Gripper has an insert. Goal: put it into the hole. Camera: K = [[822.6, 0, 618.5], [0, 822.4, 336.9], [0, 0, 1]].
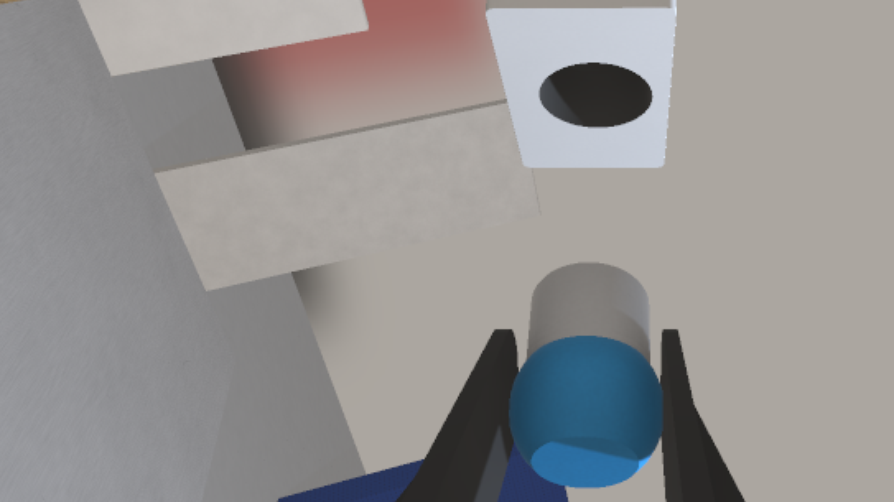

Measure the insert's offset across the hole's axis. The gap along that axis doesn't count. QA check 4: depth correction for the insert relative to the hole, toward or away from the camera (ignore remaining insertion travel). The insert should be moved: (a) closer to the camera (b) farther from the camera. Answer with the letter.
b
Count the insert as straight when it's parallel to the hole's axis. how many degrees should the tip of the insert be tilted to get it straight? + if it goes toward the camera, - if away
+20°
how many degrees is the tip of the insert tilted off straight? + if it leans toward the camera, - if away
-20°
